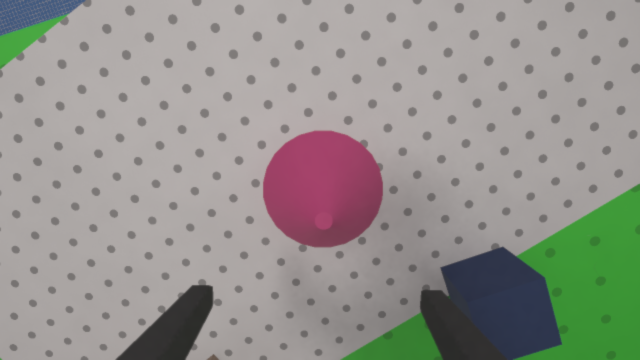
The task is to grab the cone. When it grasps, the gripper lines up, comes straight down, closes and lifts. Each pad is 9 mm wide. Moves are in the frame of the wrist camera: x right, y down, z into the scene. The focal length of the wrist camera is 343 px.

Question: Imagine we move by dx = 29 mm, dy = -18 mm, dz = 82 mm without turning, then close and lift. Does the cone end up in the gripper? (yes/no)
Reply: no

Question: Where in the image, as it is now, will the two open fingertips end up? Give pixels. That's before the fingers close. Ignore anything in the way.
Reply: (306, 217) and (428, 219)

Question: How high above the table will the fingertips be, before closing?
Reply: 42 mm
